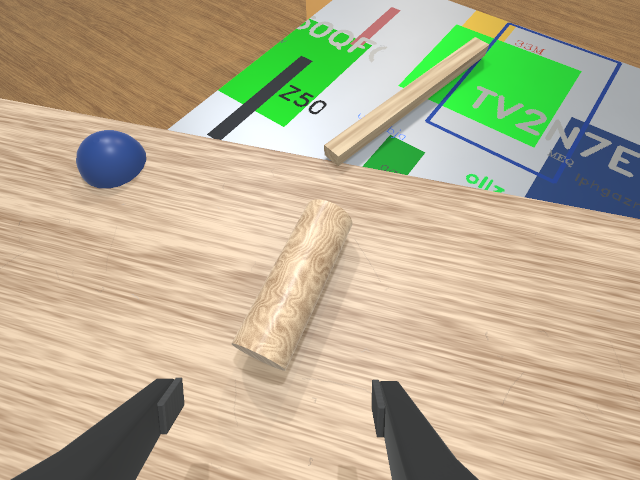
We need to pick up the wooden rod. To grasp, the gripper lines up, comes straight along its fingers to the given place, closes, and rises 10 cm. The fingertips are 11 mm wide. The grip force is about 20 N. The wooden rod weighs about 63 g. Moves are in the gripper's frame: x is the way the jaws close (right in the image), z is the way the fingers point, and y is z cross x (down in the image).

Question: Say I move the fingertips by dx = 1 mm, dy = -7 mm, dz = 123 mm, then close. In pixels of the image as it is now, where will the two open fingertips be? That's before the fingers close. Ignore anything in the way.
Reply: (255, 272) and (352, 272)

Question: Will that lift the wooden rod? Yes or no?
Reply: Yes

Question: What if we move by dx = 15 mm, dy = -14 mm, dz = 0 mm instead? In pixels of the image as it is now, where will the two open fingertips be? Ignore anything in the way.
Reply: (224, 354) and (417, 356)

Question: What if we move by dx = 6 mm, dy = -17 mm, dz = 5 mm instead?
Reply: (202, 338) and (387, 340)

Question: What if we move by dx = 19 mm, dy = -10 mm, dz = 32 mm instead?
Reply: (253, 324) and (407, 326)

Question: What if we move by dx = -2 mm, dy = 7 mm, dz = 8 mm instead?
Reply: (190, 393) and (364, 395)

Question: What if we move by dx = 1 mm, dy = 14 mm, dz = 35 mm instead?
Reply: (218, 371) and (363, 372)

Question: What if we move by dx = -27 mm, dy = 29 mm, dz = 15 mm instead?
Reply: (138, 431) and (298, 434)

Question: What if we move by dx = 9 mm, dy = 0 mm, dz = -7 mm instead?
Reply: (203, 404) and (402, 407)
